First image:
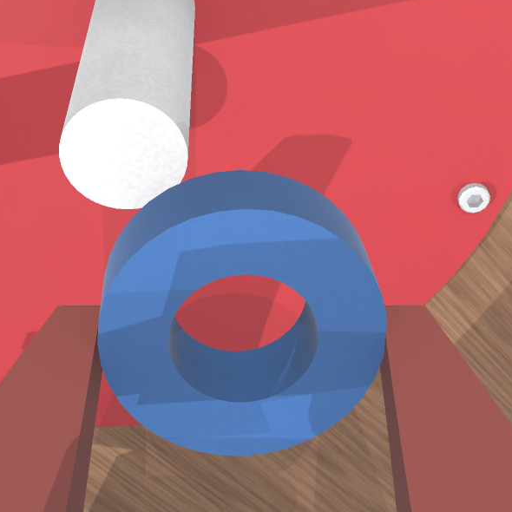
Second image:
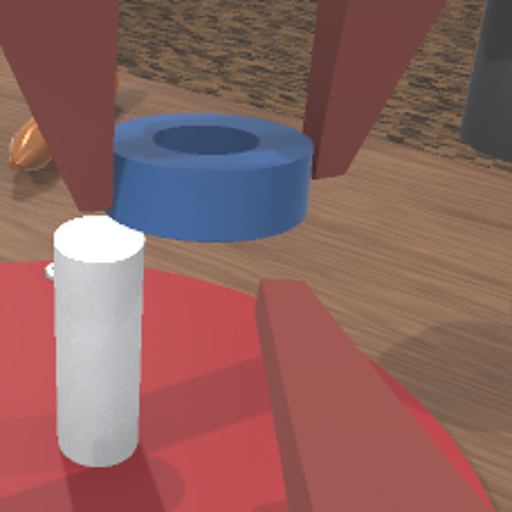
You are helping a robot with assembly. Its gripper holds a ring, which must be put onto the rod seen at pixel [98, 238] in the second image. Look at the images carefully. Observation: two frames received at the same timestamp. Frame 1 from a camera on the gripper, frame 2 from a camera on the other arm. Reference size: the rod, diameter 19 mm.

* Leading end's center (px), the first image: (238, 292)
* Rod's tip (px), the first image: (123, 156)
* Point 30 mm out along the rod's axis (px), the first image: (105, 280)
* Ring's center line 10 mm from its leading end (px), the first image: (242, 328)
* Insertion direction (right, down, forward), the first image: [-0.03, -0.59, 0.80]
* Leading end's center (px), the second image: (202, 205)
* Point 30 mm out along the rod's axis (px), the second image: (99, 104)
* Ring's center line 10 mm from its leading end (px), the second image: (205, 154)
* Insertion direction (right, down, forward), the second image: [0.01, 0.86, 0.51]
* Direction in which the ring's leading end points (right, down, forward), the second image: [0.00, 0.93, 0.36]
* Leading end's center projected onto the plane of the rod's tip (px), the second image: (198, 266)
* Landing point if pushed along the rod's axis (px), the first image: (236, 237)
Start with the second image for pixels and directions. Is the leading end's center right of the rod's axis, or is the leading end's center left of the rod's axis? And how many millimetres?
Right, 20.4 mm
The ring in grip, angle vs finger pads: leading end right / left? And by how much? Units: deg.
Left, 4°
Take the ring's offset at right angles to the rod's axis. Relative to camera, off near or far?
Near
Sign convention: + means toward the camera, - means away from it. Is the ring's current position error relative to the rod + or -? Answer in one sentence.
The error is +.
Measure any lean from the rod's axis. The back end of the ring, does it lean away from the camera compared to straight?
Yes
